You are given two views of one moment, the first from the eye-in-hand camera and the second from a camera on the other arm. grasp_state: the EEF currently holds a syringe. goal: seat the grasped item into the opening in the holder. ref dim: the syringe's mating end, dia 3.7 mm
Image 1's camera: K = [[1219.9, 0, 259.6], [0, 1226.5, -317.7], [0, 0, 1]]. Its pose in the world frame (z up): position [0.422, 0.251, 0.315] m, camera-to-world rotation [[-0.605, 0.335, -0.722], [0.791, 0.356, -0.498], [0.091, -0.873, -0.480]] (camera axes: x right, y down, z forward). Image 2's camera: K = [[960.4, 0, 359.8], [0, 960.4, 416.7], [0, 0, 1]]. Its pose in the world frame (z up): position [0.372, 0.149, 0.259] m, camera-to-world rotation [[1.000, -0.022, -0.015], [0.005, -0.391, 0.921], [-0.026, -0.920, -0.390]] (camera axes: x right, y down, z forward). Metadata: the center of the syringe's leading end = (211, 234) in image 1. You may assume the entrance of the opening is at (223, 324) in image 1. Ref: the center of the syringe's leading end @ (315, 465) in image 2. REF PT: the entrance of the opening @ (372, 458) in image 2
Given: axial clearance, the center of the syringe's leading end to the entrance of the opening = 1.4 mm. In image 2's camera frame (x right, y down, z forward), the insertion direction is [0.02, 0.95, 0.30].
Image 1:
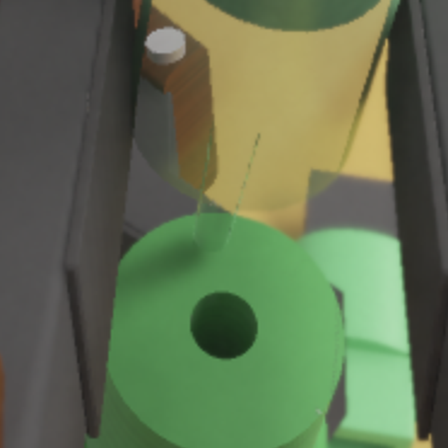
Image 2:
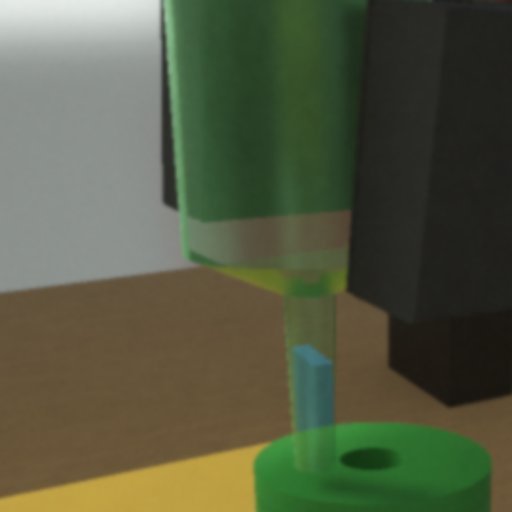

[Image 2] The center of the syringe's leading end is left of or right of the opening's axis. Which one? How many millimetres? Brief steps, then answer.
Leading end at (315, 465), opening at (372, 458)
Gap along the axis ≈ 1.4 mm
Pushed straight in, it lands at (315, 482)
Its miss has a component of 57.2 px left
Scale that way ≈ 12.85 px/mm
Offset = 57.2 / 12.85 = 4.5 mm
Answer: 4.5 mm left

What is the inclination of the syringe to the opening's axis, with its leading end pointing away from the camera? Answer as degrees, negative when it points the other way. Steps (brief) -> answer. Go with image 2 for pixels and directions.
If it were straight, the syringe would be seen about 70° from end-on
It's seen about 70° from end-on
Its tail end leans 70 - 70 = 0°
Answer: 0

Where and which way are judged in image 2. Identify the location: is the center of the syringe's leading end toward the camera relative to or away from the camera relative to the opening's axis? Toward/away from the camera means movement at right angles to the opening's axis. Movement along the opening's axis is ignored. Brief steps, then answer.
Image 2: leading end at (315, 465), opening at (372, 458)
Image 1: leading end at (211, 234), opening at (223, 324)
Let g be the gap along the axis, d the offset away from image 2's camera, and s the offset to the right in image 2
s ≈ -4.5 mm
In image 2 it looks -0.5 mm out along the axis: 0.94 g + 0.34 d + 0.01 s = -0.5
In image 1 it looks -2.8 mm across the axis (right is positive): 0.92 d - 0.39 s = -2.8
Solving: g = 1.3 mm, d = -5.0 mm
Answer: Toward
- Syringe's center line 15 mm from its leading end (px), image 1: (239, 115)
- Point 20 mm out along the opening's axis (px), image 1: (266, 163)
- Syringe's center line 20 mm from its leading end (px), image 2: (305, 192)
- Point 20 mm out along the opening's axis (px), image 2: (368, 204)
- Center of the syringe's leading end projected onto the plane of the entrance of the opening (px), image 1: (208, 244)
